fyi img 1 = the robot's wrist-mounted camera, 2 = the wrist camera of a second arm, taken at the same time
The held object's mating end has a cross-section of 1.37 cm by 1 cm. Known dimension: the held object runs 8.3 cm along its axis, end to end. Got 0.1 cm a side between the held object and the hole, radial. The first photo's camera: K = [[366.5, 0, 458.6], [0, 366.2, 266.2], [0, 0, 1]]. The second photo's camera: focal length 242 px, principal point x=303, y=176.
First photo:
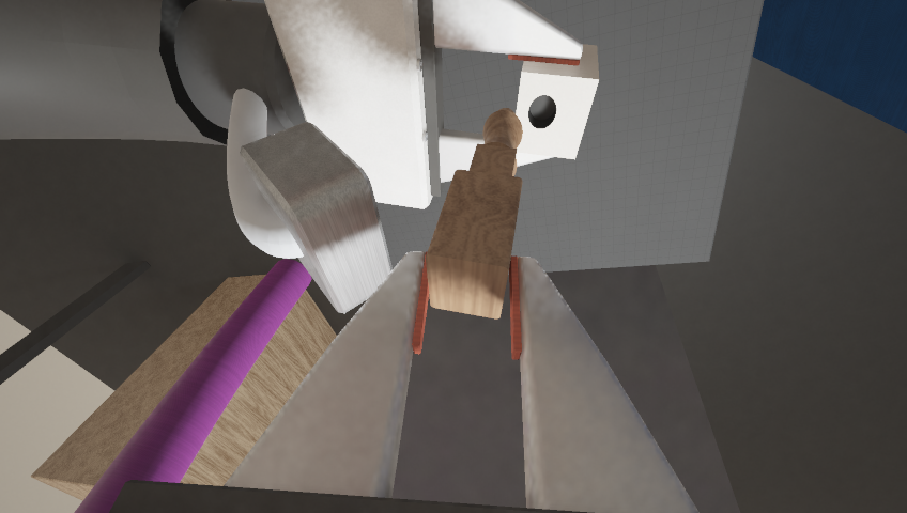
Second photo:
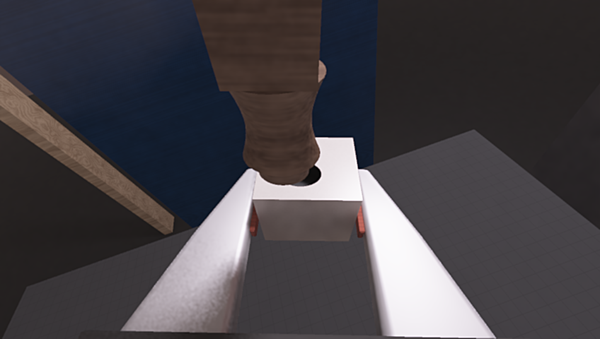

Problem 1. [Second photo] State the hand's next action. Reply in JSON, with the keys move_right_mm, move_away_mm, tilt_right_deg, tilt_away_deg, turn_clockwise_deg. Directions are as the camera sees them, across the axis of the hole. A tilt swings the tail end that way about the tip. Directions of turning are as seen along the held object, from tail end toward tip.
{"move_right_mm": 5.2, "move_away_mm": 14.0, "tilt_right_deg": 0, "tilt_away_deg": 0, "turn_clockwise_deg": 0}
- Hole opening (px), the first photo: x=542, y=112
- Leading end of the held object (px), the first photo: x=505, y=123
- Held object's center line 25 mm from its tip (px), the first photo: x=496, y=159
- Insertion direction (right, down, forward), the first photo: [0.20, -0.77, 0.61]
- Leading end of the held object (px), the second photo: x=283, y=171
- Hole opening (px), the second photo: x=300, y=173
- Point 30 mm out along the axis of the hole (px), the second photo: x=298, y=104
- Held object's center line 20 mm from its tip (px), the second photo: x=277, y=110
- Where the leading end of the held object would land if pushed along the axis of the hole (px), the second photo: x=287, y=207
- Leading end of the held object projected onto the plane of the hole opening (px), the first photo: x=510, y=100
